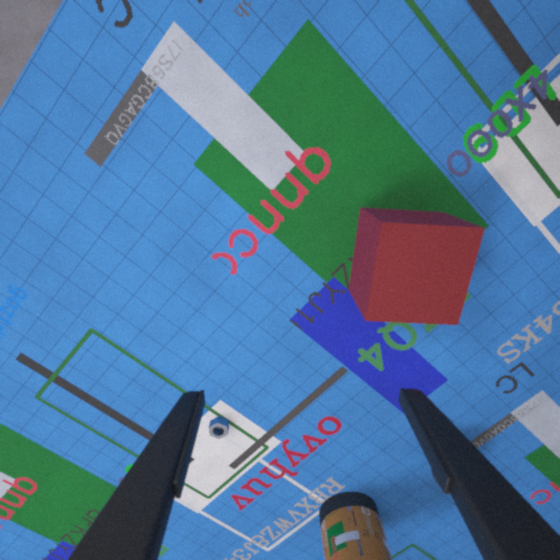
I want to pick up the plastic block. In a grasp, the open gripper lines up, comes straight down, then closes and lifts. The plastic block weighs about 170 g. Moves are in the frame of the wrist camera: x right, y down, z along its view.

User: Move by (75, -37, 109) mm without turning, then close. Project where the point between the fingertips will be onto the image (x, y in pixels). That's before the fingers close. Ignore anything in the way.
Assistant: (406, 284)

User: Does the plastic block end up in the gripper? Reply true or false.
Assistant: true
